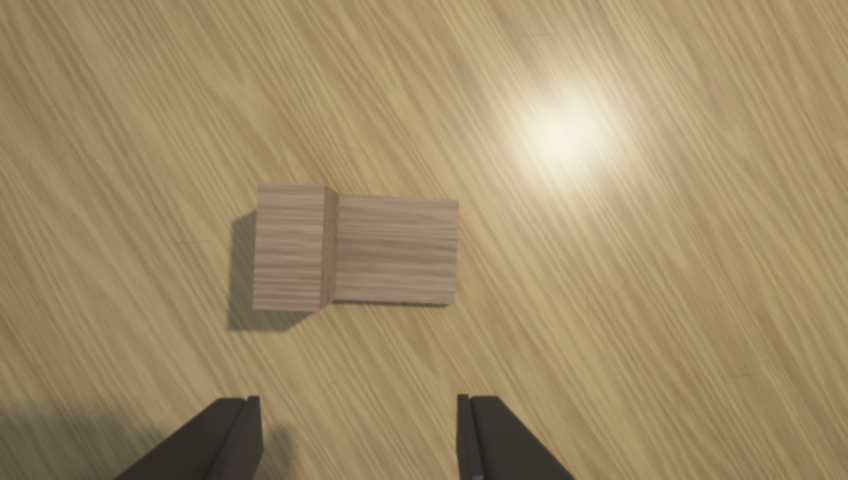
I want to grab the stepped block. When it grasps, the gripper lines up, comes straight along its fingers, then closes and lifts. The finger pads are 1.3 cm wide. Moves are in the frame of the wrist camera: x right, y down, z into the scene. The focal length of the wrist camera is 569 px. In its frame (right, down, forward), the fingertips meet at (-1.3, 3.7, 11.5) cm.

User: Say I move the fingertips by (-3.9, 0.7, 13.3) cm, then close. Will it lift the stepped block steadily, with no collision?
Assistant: No.

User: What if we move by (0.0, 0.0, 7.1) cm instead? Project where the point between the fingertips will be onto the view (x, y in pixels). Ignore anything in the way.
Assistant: (384, 352)

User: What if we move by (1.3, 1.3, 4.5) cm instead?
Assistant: (425, 417)

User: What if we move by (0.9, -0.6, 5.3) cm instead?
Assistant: (410, 342)

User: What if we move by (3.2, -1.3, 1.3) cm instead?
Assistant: (509, 347)

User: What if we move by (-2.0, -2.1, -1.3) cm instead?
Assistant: (238, 328)

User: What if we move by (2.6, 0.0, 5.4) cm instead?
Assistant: (466, 363)

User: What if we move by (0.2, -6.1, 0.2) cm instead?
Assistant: (369, 121)
